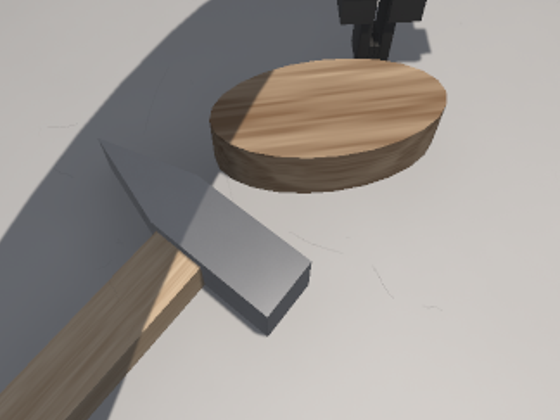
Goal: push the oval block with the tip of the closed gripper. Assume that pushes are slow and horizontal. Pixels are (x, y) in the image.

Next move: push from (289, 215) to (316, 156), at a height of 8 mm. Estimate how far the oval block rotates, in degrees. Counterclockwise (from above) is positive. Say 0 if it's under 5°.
0
